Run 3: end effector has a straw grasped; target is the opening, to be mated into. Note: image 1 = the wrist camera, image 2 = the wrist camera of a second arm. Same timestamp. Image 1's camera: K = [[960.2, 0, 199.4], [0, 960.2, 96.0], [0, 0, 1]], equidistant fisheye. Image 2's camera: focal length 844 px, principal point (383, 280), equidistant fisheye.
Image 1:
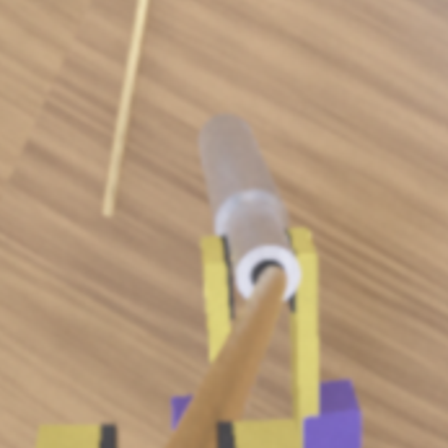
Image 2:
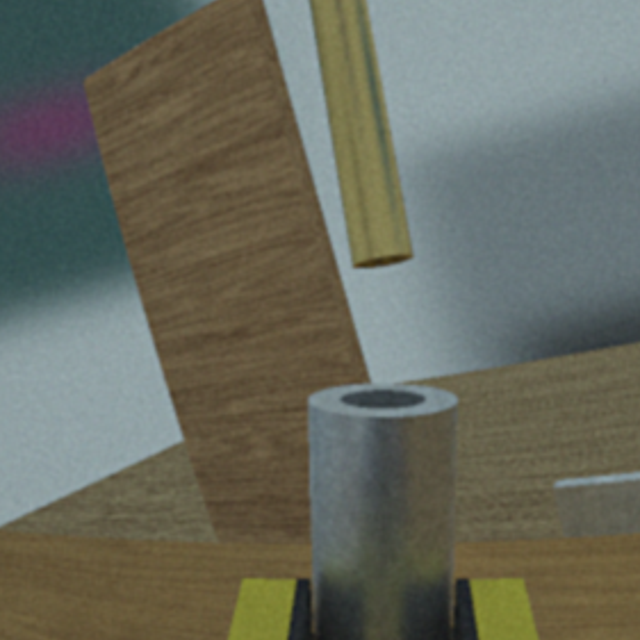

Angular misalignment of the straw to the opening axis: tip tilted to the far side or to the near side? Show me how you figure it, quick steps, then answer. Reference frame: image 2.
If it were straight, the straw would be seen about 87° from end-on
It's seen about 100° from end-on
Its tail end leans 100 - 87 = 13° to the far side, so its tip points to the near side
Answer: Near side
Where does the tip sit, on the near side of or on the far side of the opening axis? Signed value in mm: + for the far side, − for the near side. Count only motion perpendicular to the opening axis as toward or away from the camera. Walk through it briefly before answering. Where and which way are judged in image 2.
Image 2: tip at (383, 261), opening at (383, 398)
Image 1: tip at (274, 281), opening at (268, 275)
Let g be the gap along the axis, d the offset away from image 2's camera, and s the offset to the right in image 2
s ≈ 0.0 mm
In image 2 it looks 12.5 mm out along the axis: 0.98 g + 0.22 d = 12.5
In image 1 it looks 1.3 mm out along the axis: 0.38 g - 0.9 d + 0.2 s = 1.3
Solving: g = 11.9 mm, d = 3.6 mm
Answer: 3.6
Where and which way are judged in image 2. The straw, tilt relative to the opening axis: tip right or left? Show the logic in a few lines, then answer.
Tip at (383, 261)
20 mm back along its center line: (348, 62)
If it were straight, that would be at (383, 45)
The difference has a component of 35.4 px left
At about 10.57 px/mm, that's 35.4 / 10.57 = 3.3 mm
Its tail end leans asin(3.3 / 20) = 9° that way, so its tip points right
Answer: Right
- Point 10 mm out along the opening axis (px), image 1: (273, 294)
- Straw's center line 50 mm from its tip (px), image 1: (251, 334)
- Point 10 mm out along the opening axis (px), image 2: (383, 287)
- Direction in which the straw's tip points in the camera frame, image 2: [0.17, 0.97, -0.15]
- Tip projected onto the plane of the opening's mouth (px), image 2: (383, 390)
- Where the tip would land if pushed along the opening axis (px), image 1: (267, 260)
